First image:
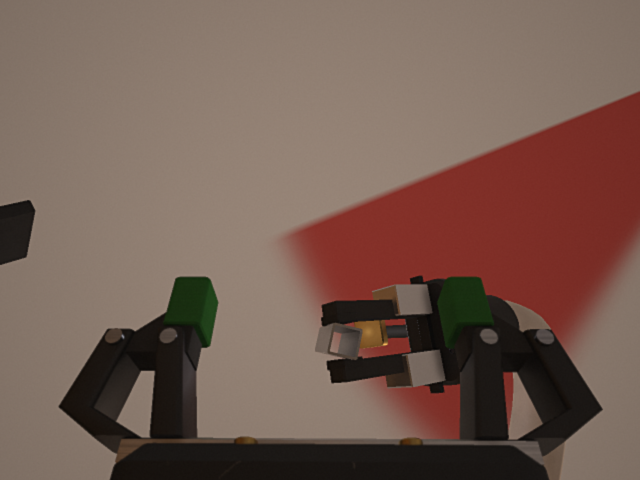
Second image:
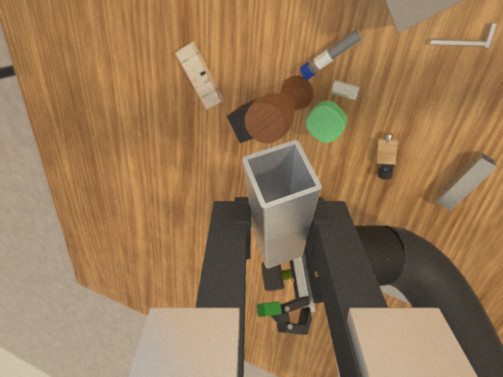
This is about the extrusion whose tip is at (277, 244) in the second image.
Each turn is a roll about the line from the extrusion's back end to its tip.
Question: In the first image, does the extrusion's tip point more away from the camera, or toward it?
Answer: Toward

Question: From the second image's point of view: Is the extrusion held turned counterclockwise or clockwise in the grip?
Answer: Counterclockwise

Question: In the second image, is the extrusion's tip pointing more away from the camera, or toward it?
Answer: Away
